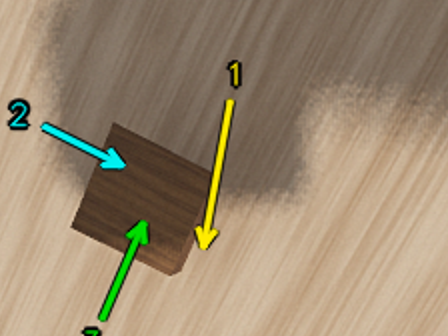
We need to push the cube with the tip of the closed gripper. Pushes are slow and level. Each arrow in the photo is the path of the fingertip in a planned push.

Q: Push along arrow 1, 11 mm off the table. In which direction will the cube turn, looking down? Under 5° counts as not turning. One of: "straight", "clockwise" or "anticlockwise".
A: clockwise
